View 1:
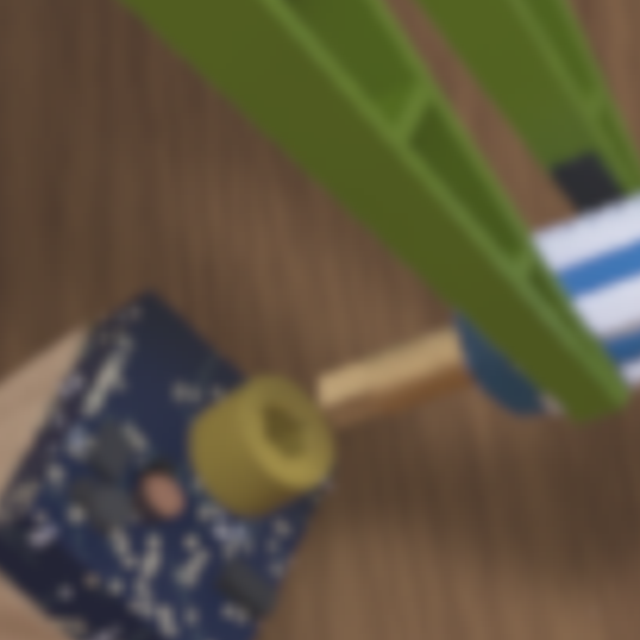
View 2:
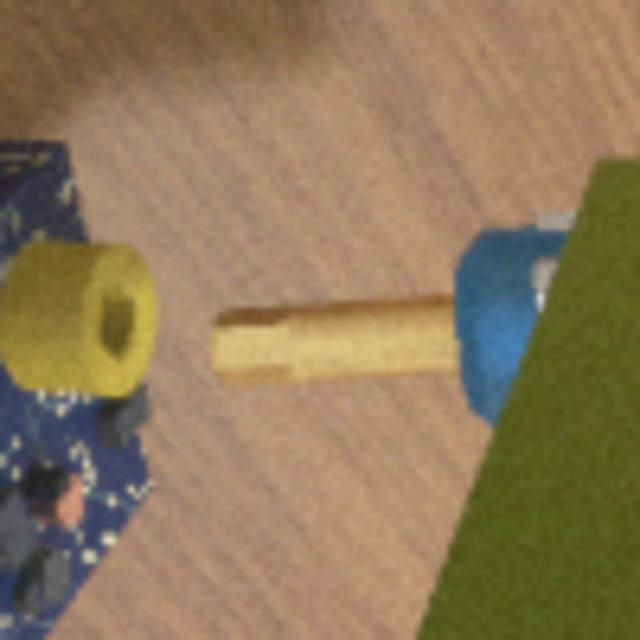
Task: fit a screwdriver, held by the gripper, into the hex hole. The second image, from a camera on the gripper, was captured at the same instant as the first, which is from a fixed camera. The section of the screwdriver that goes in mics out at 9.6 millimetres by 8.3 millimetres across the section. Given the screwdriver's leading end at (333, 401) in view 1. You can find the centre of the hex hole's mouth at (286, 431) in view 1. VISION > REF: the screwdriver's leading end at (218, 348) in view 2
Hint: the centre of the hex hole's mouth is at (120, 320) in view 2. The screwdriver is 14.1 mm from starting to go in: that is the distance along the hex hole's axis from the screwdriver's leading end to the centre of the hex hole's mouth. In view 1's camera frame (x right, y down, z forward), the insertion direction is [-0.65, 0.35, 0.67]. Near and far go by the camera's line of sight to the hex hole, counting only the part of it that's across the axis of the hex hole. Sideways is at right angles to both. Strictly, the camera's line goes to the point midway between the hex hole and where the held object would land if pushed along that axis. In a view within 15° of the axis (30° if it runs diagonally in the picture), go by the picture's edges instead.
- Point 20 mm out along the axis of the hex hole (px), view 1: (367, 378)
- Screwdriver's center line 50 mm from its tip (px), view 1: (592, 309)
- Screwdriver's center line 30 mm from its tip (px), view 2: (455, 333)
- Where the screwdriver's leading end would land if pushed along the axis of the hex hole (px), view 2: (121, 343)
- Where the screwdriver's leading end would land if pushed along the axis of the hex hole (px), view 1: (276, 438)
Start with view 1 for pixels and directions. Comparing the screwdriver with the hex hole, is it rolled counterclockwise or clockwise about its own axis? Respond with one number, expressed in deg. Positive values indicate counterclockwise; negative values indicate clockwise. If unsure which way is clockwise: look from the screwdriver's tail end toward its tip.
0
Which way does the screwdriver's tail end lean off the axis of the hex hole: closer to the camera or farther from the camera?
Farther
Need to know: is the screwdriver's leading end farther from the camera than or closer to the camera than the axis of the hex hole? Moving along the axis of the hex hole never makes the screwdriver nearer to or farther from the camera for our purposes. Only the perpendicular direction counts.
Closer
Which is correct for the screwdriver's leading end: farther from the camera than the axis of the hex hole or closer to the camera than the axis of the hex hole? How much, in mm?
Closer, 3.0 mm
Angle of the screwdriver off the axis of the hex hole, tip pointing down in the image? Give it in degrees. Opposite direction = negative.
-11
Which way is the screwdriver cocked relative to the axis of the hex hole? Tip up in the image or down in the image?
Up
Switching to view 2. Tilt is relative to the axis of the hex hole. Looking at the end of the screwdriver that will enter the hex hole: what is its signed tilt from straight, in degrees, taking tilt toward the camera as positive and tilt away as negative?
10°
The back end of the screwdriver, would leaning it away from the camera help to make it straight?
No
